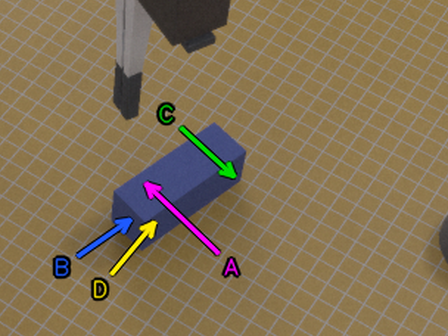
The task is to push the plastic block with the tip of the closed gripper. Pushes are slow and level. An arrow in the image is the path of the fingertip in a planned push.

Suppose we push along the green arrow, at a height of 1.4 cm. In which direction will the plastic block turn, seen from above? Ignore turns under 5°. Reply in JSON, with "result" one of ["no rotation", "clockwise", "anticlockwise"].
{"result": "clockwise"}
